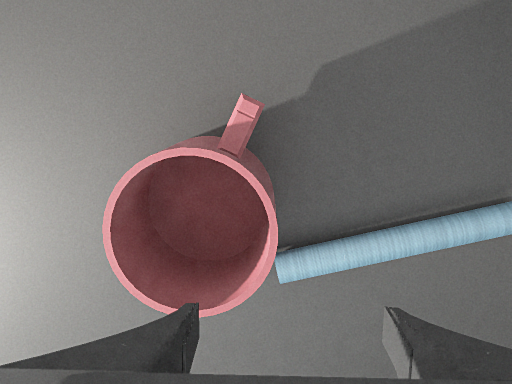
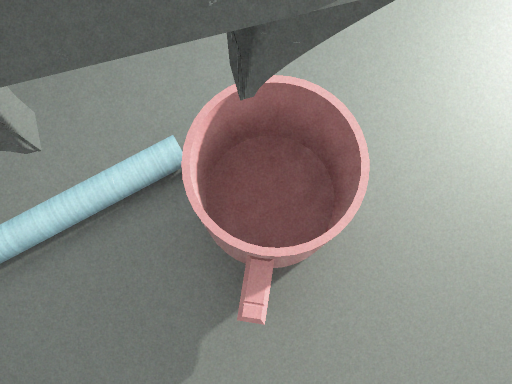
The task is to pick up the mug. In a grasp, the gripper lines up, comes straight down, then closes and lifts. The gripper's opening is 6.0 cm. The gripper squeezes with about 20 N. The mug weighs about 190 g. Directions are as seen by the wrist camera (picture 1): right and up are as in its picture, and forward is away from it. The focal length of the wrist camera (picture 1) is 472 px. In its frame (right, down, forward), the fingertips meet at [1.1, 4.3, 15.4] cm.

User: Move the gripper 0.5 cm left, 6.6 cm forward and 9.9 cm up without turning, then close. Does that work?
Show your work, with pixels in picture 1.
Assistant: Open fingertips: [205, 70] and [334, 72]
Their height above the table: 5.6 cm
Way in: clear.
Between the pads: nothing. They close 0.4 cm to the side of it.
Answer: No

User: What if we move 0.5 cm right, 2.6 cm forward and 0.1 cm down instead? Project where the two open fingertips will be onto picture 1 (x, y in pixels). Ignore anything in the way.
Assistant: [221, 303] and [379, 306]

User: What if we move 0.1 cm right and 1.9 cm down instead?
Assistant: [201, 378] and [384, 382]

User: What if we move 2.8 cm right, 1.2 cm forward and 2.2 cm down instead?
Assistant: [284, 373] and [455, 377]

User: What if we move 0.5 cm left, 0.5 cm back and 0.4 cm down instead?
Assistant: [183, 336] and [372, 340]
